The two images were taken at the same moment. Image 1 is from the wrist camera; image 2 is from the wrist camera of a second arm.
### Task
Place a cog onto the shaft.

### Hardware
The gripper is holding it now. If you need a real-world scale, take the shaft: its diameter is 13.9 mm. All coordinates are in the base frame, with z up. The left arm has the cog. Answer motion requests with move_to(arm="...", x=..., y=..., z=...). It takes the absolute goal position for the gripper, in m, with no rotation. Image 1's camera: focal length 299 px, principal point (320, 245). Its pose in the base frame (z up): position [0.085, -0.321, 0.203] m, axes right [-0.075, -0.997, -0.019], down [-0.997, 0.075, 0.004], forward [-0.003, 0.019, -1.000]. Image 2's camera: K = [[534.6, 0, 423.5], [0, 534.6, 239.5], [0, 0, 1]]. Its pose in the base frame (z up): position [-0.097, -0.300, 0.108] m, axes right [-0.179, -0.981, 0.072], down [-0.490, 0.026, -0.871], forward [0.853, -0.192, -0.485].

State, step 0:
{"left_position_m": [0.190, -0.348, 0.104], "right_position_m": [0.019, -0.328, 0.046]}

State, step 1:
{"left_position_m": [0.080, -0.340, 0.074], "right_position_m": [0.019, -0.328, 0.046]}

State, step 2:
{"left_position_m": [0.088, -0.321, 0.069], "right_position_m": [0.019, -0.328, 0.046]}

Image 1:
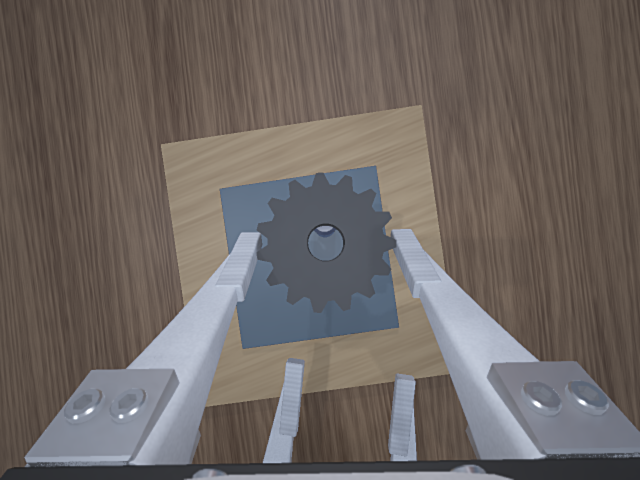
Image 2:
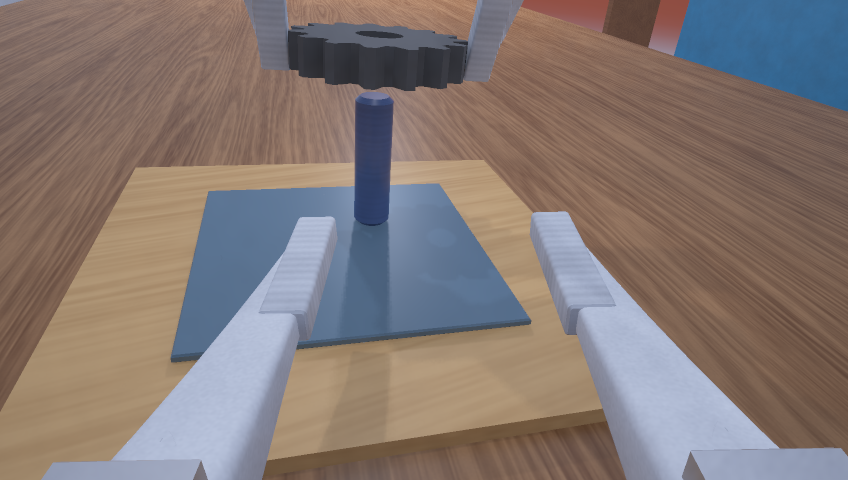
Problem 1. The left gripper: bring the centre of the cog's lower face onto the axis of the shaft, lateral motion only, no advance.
move_to(arm="left", x=0.099, y=-0.321, z=0.069)
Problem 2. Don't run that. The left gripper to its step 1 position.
move_to(arm="left", x=0.080, y=-0.340, z=0.074)
